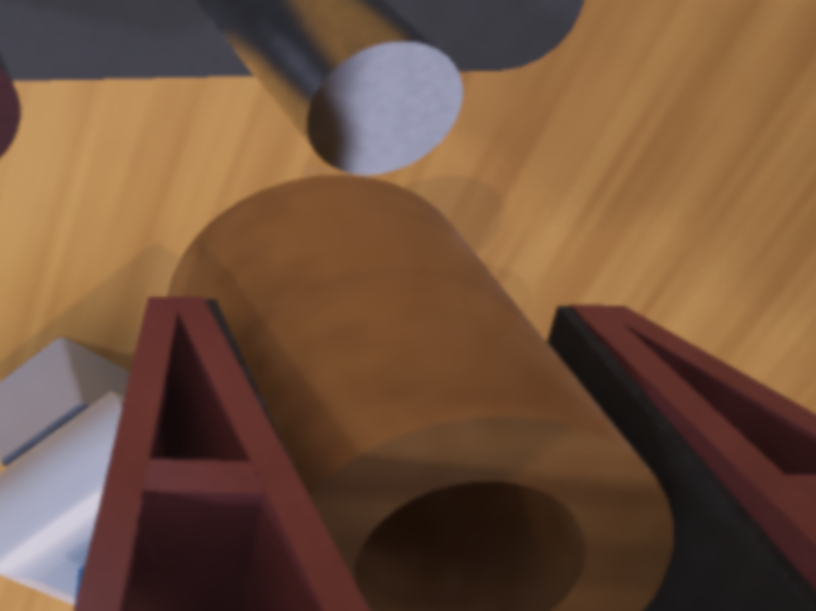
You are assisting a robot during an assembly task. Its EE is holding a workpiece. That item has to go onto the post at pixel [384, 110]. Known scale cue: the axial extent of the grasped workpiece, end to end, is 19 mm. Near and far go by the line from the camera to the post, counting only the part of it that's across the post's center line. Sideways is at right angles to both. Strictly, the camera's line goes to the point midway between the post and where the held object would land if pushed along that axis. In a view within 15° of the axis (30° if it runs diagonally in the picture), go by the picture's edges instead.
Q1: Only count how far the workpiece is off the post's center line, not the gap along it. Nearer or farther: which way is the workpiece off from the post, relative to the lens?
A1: Farther
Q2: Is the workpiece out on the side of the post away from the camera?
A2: Yes
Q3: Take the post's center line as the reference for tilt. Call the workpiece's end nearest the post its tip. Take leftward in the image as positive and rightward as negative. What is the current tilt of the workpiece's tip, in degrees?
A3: -2°
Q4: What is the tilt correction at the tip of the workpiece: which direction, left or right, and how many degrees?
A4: Left, 2°
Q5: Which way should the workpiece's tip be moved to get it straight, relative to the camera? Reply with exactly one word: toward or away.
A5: toward
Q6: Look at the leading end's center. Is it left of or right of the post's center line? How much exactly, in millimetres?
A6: Left, 10.6 mm
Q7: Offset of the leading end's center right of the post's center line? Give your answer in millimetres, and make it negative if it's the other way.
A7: -10.6
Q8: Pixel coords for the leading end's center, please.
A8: (314, 296)
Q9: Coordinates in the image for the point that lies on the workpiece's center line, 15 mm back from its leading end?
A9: (426, 492)
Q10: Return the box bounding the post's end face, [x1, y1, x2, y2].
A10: [306, 42, 461, 174]
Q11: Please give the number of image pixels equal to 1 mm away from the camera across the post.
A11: 12.1
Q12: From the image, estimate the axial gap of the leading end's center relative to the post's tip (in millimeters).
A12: 6.1 mm
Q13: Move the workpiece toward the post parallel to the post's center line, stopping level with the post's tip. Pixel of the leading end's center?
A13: (272, 233)
